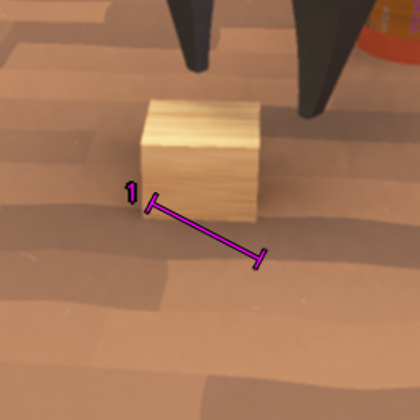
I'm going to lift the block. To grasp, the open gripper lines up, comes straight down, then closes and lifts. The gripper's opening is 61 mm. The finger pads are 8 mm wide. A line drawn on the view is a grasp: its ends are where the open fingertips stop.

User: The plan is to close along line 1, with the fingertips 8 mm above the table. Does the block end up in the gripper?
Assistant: No.
